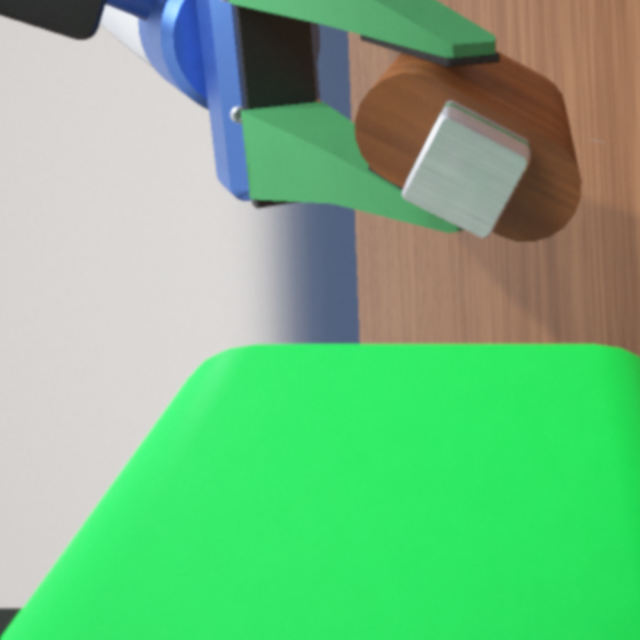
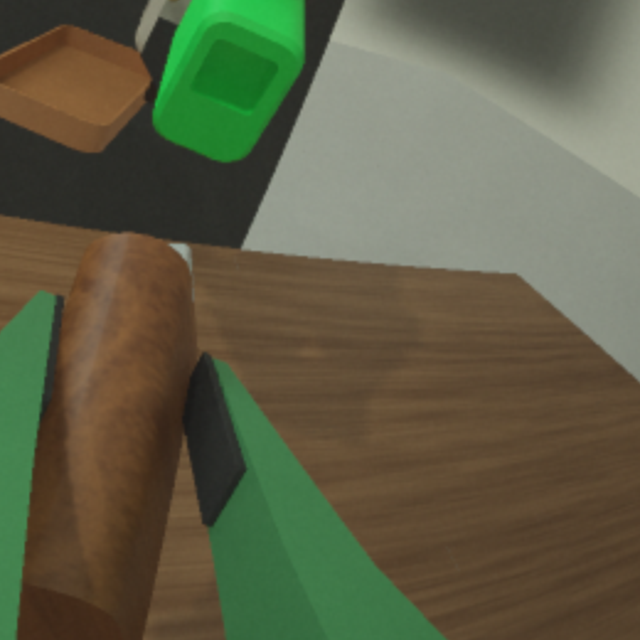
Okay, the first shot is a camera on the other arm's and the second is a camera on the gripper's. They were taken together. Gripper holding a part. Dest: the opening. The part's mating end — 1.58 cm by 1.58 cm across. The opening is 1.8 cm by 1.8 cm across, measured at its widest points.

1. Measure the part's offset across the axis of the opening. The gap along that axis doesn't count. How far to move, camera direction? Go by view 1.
9.6 mm away from the camera.
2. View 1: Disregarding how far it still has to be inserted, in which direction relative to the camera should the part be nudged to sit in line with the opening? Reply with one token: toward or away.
away
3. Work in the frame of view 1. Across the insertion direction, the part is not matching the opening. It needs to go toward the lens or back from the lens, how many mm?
Back from the lens, 9.6 mm.
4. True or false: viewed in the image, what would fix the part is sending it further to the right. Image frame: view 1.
False
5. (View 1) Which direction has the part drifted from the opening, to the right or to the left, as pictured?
It has drifted to the right.
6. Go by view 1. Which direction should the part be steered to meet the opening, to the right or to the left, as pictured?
It should be steered to the left.
